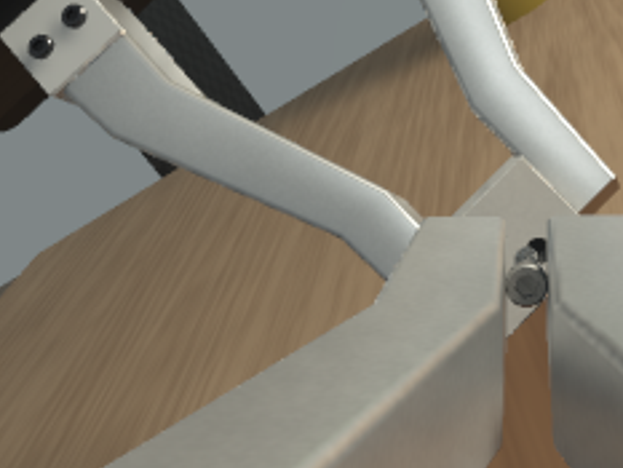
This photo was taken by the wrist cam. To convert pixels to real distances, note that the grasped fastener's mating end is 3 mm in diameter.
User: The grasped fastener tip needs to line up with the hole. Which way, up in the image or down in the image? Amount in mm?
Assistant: 0 mm
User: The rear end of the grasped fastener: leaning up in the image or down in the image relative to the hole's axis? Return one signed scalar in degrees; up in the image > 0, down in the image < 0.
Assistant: -2
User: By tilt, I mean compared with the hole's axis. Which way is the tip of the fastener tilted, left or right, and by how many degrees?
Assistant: Right, 2 degrees
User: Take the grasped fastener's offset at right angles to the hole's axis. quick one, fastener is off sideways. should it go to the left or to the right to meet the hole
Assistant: to the right
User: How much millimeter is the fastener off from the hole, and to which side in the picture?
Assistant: 2 mm to the left
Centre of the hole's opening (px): (538, 251)
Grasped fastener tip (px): (526, 257)
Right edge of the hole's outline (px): (552, 251)
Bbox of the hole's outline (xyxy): [525, 237, 551, 264]
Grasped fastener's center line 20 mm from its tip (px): (526, 280)
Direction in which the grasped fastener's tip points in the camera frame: [-0.02, 0.05, 1.00]
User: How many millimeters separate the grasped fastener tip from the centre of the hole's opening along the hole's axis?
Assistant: Hard to tell when looking along the axis: probably 7 to 23 mm. A look from the side would help.
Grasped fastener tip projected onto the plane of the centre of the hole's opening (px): (523, 250)
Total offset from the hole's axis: 2 mm
